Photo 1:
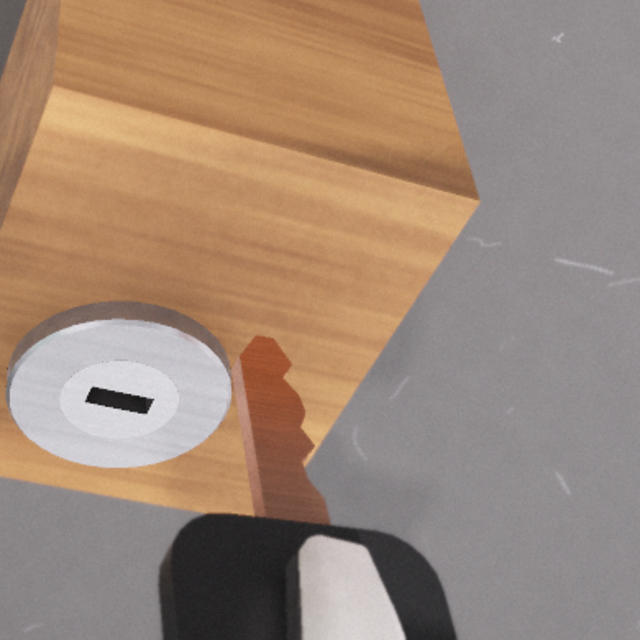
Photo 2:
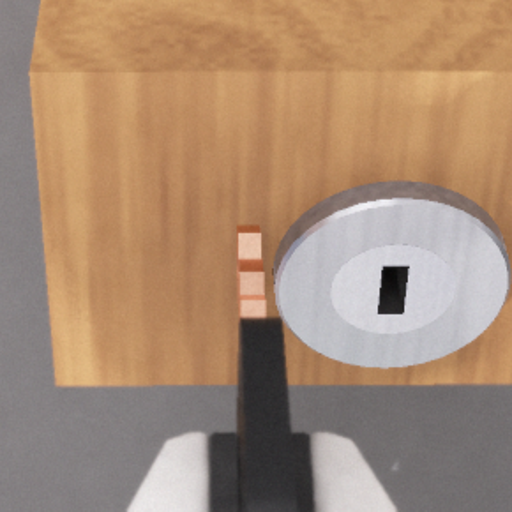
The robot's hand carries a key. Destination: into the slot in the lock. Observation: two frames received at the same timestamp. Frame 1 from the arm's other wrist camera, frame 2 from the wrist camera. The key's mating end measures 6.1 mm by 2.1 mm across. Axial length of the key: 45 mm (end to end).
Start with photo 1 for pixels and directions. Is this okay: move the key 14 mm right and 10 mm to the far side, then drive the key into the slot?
No. That move goes the wrong way. Tilt the key's rear end 4° left, pivoting on its leading end. Shift the key 14 mm left and 10 mm to the far side. Then push it straight in.
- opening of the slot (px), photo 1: [119, 400]
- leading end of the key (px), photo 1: [260, 343]
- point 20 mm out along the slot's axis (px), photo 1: [116, 572]
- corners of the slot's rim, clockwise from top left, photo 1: [91, 385], [154, 398], [146, 414], [84, 401]
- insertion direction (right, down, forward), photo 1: [-0.06, -0.64, 0.77]
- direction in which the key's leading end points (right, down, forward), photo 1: [-0.13, -0.65, 0.75]
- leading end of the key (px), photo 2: [247, 232]
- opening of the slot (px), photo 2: [393, 290]
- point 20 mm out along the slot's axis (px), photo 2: [421, 461]
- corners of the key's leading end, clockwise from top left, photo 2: [236, 224], [259, 224], [258, 240], [236, 240]
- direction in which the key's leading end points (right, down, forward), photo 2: [0.00, -0.50, 0.87]
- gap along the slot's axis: 2 mm
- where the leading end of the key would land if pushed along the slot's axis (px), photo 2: [247, 216]
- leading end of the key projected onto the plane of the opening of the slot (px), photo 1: [259, 327]
